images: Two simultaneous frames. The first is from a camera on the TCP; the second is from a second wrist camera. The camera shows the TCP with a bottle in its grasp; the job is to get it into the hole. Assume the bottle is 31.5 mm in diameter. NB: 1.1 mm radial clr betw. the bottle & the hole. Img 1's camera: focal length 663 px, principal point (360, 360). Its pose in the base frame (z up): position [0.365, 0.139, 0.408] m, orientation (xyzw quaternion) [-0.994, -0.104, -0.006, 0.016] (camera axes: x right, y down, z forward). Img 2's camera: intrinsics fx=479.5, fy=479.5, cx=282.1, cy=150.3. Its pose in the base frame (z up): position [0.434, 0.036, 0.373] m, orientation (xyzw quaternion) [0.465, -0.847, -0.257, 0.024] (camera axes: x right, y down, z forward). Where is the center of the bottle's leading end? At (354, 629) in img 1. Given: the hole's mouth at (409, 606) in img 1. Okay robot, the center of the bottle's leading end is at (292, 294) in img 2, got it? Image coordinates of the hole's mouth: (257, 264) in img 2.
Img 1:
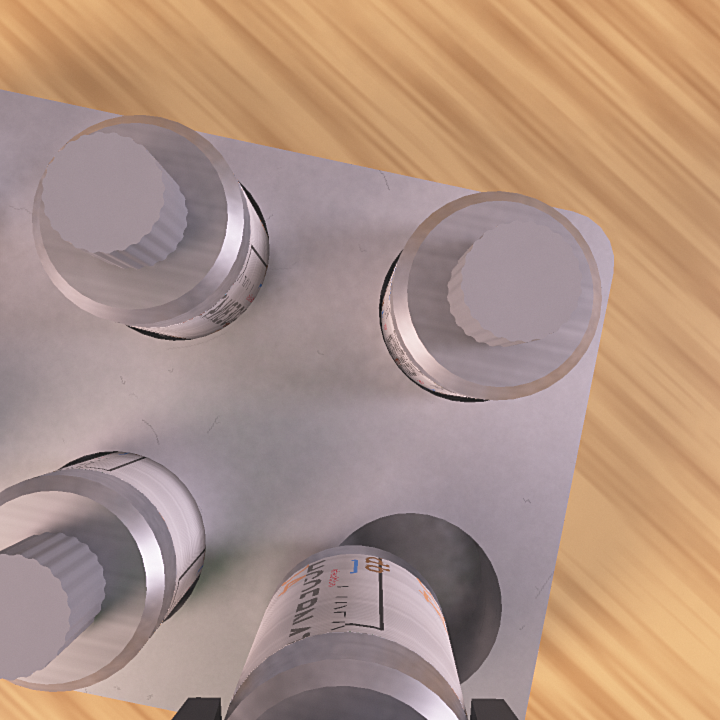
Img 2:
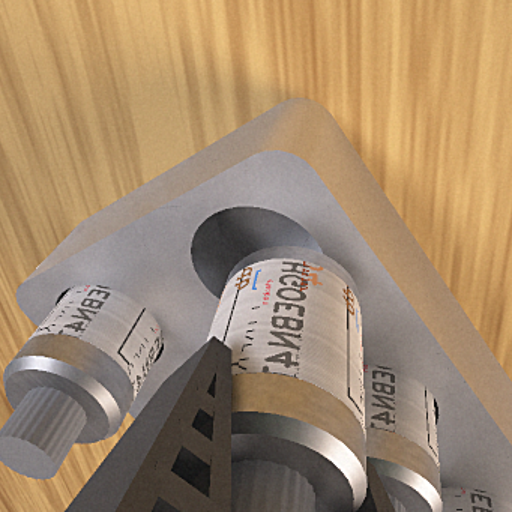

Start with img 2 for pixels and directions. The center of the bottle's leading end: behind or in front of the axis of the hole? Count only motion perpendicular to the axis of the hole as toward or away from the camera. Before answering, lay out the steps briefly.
Img 2: leading end at (292, 294), hole at (257, 264)
Img 1: leading end at (354, 629), hole at (409, 606)
Let g be the gap along the axis, d the offset away from img 2's camera, and s the offset to the right in img 2
s ≈ 10.1 mm
In img 2 it looks 3.6 mm out along the axis: 0.69 g + 0.72 d - 0.04 s = 3.6
In img 1 it looks 1.3 mm out along the axis: 0.33 g - 0.91 d + 0.24 s = 1.3
Solving: g = 3.3 mm, d = 2.4 mm
Answer: Behind
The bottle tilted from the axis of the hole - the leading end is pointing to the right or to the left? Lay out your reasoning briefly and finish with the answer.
Leading end at (292, 294)
30 mm back along its center line: (275, 412)
If it were straight, that would be at (262, 413)
The difference has a component of 11.9 px to the right
At about 5.58 px/mm, that's 11.9 / 5.58 = 2.1 mm
Its tail end leans asin(2.1 / 30) = 4° that way, so its leading end points to the left
Answer: Left
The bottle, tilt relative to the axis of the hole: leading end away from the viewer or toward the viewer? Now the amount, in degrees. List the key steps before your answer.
Leading end at (292, 294)
30 mm back along its center line: (275, 412)
If it were straight, that would be at (262, 413)
The difference has a component of 5.0 px toward the viewer
At about 3.36 px/mm, that's 5.0 / 3.36 = 1.5 mm
Its tail end leans asin(1.5 / 30) = 3° that way, so its leading end points away from the viewer
Answer: Away, 3 degrees
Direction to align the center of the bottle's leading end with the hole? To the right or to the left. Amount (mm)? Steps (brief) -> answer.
Leading end at (292, 294), hole at (257, 264)
Gap along the axis ≈ 3.4 mm
Pushed straight in, it lands at (294, 284)
Its miss has a component of 41.9 px to the right
Scale that way ≈ 4.16 px/mm
Offset = 41.9 / 4.16 = 10.1 mm
Answer: Left, 10.1 mm
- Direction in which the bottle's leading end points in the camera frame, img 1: [0.02, -0.05, 1.00]
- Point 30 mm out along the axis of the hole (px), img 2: (218, 371)
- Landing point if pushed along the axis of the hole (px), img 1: (354, 622)
